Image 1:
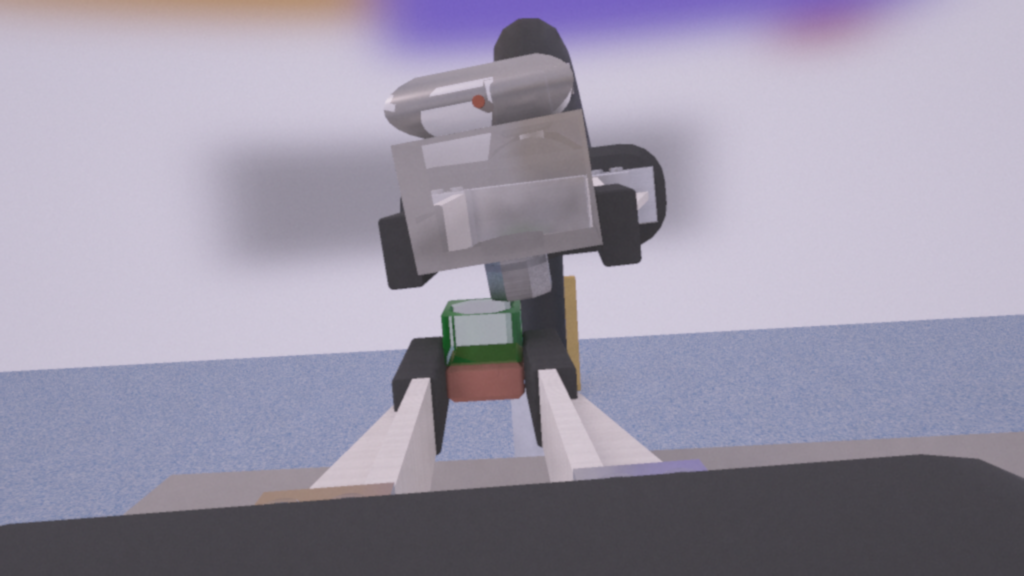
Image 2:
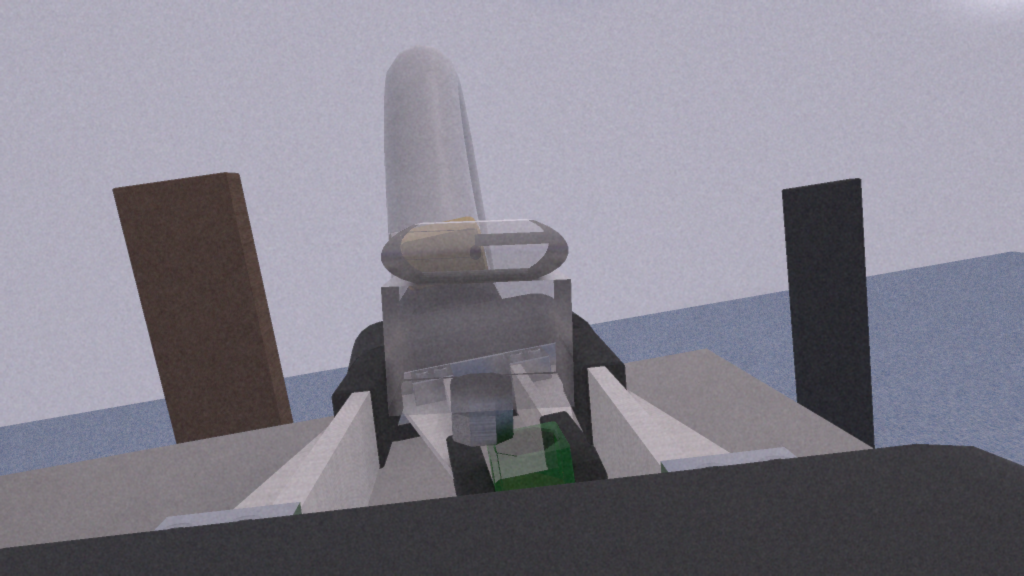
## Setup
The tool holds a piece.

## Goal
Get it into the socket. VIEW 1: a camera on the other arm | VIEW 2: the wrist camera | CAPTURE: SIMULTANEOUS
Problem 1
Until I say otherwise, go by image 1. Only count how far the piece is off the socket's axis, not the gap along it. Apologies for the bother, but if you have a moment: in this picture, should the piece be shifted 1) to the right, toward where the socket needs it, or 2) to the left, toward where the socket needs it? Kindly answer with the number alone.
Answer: 2
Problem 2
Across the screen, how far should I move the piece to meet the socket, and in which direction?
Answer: 11.0 mm to the left
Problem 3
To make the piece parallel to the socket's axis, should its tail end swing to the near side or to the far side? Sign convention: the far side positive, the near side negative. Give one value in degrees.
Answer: 0
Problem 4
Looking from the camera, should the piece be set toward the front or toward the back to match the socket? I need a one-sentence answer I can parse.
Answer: It should be set toward the back.
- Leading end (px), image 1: (522, 293)
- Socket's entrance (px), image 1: (482, 305)
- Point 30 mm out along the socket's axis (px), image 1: (474, 194)
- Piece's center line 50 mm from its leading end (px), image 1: (487, 103)
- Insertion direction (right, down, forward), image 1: [0.06, 0.98, 0.19]
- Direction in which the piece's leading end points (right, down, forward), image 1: [0.18, 0.96, 0.20]
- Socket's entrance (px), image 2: (525, 440)
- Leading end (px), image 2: (483, 435)
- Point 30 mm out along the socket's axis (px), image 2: (508, 333)
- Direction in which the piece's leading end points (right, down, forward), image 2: [0.04, 0.99, 0.12]
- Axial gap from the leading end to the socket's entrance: 3.2 mm
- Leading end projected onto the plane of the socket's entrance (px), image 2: (485, 446)
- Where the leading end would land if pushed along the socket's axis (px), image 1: (522, 304)
